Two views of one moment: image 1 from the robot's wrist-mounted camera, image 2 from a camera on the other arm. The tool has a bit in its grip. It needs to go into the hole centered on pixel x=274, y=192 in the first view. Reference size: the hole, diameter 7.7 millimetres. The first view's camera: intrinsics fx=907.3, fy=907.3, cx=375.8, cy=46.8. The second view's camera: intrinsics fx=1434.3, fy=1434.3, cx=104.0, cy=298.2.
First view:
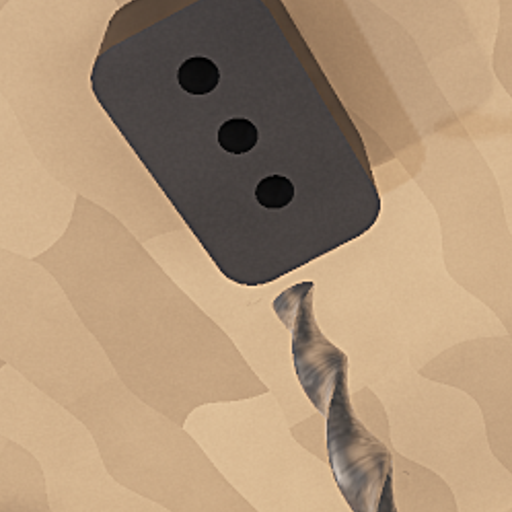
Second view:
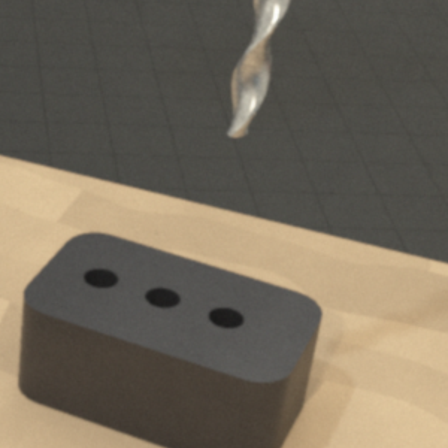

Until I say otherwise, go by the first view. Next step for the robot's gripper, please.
Swing the bit's back end 9.8° left, pivoting on its leading end. Move the bit 1.5 mm left and 5.9 mm to the far side. Then guide it straight in.
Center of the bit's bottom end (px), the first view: [293, 295]
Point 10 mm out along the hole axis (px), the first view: [277, 219]
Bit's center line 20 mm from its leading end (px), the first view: [327, 379]
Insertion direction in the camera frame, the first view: [-0.15, -0.36, 0.92]
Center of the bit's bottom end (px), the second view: [237, 132]
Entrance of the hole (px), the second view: [226, 317]
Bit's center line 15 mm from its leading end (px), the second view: [255, 60]
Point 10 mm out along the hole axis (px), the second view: [232, 278]
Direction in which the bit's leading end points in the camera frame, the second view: [-0.19, 0.87, 0.45]
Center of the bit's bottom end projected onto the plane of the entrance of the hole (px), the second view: [211, 302]
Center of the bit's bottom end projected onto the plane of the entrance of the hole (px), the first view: [279, 165]

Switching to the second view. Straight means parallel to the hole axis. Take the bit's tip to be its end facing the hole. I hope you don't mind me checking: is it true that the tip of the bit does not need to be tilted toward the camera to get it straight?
Yes

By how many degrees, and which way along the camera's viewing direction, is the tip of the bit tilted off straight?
8.4° toward the camera

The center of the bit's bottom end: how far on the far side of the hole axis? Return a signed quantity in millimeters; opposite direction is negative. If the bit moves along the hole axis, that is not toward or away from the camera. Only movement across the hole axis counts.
4.8

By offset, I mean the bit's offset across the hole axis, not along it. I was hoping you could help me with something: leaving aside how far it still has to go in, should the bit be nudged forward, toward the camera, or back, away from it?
forward
